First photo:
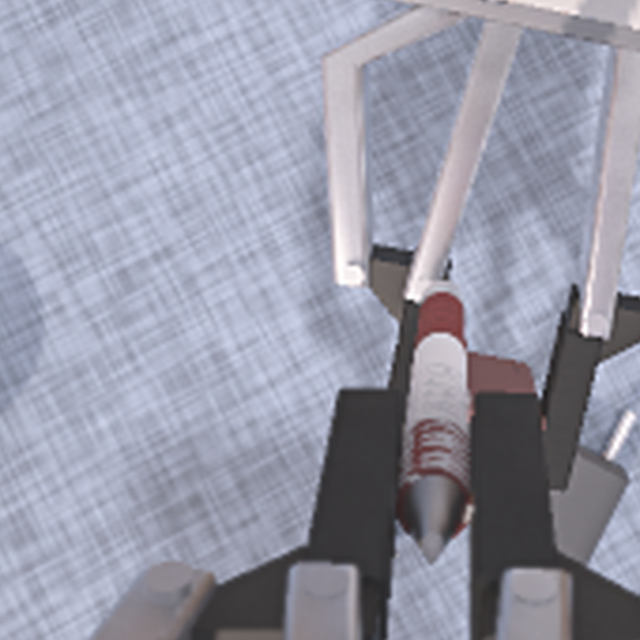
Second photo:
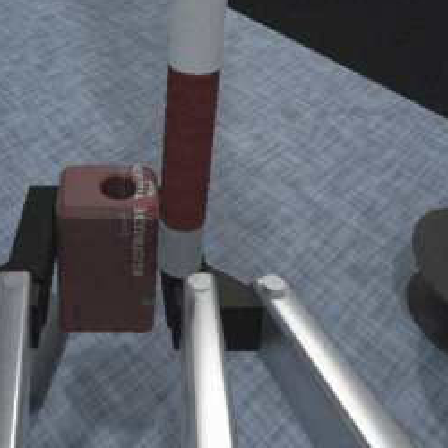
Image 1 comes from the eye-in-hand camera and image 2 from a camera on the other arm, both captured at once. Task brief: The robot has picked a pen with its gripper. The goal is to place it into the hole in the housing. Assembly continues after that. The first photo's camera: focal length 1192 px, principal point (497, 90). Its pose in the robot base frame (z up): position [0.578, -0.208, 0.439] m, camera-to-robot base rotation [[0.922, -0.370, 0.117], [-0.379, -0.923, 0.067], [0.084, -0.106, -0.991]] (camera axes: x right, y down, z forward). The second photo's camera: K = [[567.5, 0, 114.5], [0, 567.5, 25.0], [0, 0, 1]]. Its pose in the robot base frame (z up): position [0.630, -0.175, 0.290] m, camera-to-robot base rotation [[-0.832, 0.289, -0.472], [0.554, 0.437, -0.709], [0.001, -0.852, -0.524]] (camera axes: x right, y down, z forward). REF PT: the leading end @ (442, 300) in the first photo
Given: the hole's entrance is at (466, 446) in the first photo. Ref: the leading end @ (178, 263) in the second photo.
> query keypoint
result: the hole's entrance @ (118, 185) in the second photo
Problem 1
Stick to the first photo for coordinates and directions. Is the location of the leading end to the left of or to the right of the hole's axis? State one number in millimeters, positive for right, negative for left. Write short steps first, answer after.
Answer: Leading end at (442, 300), hole at (466, 446)
Gap along the axis ≈ 5.5 mm
Pushed straight in, it lands at (443, 294)
Its miss has a component of 23.3 px left
Scale that way ≈ 4.75 px/mm
Offset = 23.3 / 4.75 = 4.9 mm
Final answer: -4.9

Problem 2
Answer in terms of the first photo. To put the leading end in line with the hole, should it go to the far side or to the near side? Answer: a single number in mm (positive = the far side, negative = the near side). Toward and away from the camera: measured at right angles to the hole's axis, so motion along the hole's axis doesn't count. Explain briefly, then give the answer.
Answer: The first photo: leading end at (442, 300), hole at (466, 446)
The second photo: leading end at (178, 263), hole at (118, 185)
Let g be the gap along the axis, d the offset away from the first photo's camera, and s the offset to the right in the first photo
s ≈ -4.9 mm
In the first photo it looks -29.1 mm out along the axis: 0.33 g + 0.94 d + 0.03 s = -29.1
In the second photo it looks -14.6 mm out along the axis: 0.79 g + 0.6 d - 0.14 s = -14.6
Solving: g = 5.5 mm, d = -32.7 mm
Final answer: 32.7

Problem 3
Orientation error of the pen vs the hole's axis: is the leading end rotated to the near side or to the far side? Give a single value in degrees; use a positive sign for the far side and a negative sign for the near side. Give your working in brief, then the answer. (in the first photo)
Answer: Leading end at (442, 300)
50 mm back along its center line: (439, 368)
If it were straight, that would be at (439, 368)
The difference has a component of 0.0 px to the far side
At about 6.01 px/mm, that's 0.0 / 6.01 = 0.0 mm
Its back end leans asin(0.0 / 50) = 0° that way
Final answer: 0

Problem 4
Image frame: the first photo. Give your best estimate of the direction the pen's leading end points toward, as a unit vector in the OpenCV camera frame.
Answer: [-0.04, -0.05, 1.00]

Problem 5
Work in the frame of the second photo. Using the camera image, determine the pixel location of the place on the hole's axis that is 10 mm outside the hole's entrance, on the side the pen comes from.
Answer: (119, 152)

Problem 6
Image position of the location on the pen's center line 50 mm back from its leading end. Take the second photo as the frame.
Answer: (196, 32)

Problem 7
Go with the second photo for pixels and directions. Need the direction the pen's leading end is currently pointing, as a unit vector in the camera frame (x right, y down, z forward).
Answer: [-0.02, 0.92, 0.38]

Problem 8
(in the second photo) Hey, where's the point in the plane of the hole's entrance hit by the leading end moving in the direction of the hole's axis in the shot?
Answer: (176, 284)

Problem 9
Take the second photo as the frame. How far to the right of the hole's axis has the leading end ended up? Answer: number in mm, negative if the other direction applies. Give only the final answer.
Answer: 14.0
